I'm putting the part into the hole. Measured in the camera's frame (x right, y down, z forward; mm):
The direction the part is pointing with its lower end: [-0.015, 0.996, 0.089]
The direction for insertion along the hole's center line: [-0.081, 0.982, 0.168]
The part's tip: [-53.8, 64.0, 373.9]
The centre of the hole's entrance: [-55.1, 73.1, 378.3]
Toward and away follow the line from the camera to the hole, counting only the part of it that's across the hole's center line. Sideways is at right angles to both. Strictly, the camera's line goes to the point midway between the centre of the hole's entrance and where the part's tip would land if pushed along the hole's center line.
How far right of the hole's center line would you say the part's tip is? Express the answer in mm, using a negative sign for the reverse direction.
+0.2
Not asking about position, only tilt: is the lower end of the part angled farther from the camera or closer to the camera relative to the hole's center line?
Closer
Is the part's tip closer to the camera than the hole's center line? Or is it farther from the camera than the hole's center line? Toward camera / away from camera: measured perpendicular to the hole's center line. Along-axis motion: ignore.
Closer
